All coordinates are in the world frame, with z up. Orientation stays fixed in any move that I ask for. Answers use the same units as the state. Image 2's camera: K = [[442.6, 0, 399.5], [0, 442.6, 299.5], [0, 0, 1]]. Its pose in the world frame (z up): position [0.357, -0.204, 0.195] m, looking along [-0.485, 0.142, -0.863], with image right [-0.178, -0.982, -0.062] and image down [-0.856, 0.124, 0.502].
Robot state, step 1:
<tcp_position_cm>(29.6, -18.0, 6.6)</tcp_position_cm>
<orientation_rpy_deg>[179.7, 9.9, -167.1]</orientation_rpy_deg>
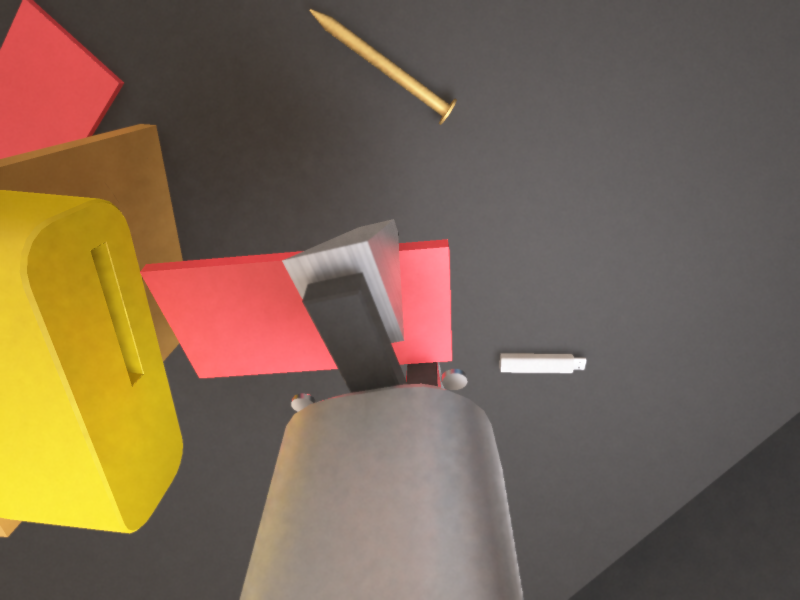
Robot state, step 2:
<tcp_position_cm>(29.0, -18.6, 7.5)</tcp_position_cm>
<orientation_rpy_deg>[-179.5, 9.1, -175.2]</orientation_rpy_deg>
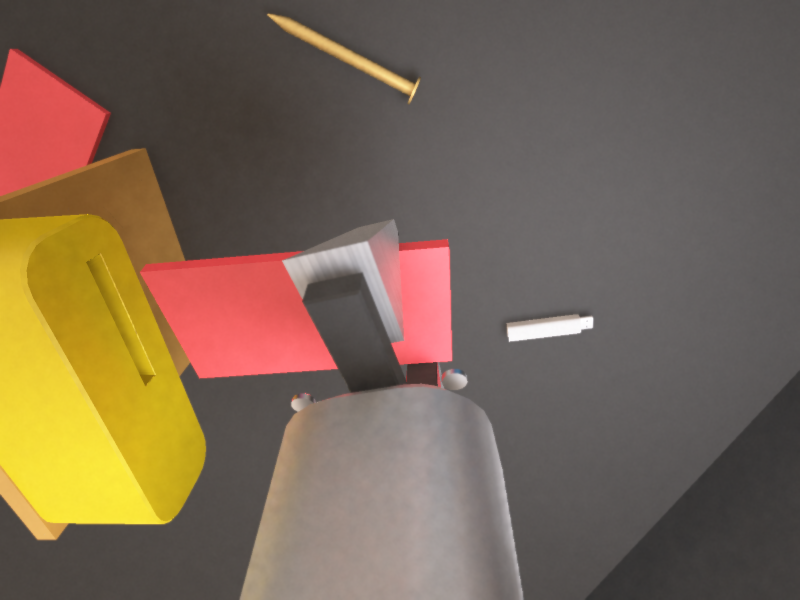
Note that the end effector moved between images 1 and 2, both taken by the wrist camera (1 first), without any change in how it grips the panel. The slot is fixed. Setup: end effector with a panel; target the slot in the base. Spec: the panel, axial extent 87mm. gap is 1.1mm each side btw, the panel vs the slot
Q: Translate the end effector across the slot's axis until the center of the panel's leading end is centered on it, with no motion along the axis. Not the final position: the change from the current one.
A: (0.0, 0.0, -0.2)

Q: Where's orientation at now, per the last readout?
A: [-179.5, 9.1, -175.2]

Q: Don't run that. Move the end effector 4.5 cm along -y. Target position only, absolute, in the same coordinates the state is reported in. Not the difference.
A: (29.0, -23.1, 7.5)
